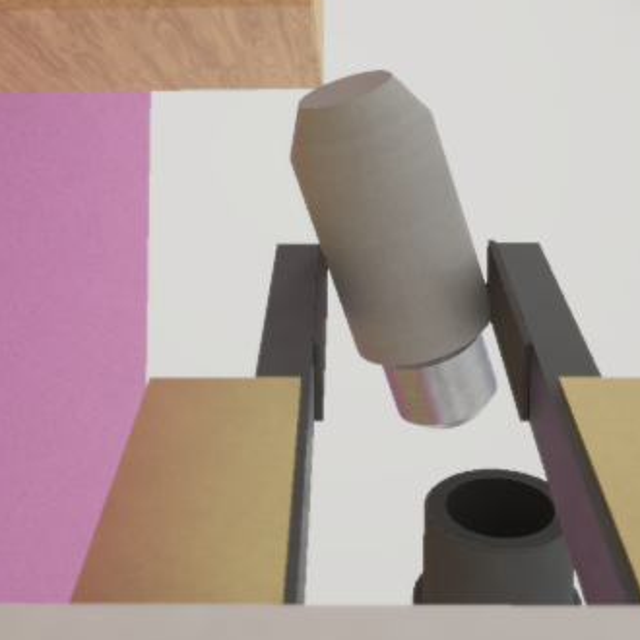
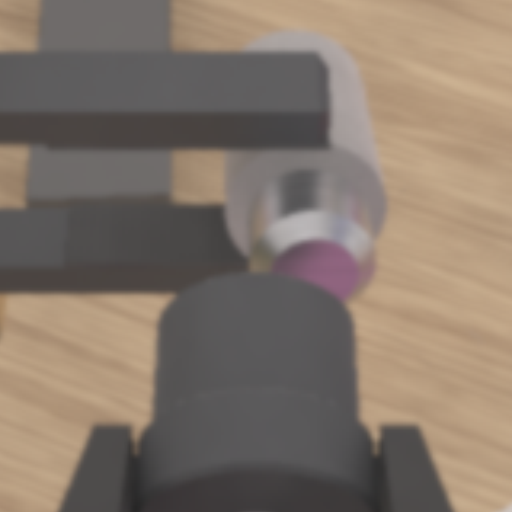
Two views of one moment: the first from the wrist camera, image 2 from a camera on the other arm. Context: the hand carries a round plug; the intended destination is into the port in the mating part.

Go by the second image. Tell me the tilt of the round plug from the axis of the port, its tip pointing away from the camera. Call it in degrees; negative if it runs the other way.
-17

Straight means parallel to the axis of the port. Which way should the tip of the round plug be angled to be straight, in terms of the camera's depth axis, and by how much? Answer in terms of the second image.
Away from the camera, 17°

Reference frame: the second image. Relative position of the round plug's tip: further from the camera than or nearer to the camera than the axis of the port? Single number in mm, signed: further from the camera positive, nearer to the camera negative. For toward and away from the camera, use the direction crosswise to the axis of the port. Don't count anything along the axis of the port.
7

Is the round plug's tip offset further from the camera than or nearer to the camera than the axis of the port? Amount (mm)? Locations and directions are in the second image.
7 mm further

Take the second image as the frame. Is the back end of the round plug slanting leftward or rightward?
It slants leftward.

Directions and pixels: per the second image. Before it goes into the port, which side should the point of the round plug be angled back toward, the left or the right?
It should be angled back toward the left.
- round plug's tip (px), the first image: (451, 408)
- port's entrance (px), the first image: (499, 506)
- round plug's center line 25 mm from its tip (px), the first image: (402, 260)
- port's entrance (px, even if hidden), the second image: (256, 329)
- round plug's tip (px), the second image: (314, 275)
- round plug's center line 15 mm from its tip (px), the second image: (305, 206)
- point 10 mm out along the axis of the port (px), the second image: (256, 256)
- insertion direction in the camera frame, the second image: [0.00, 0.72, -0.70]
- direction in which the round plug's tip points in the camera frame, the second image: [0.04, 0.47, -0.88]
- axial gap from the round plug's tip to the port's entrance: 12 mm
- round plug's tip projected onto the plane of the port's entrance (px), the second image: (317, 362)
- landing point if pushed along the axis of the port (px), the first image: (450, 481)
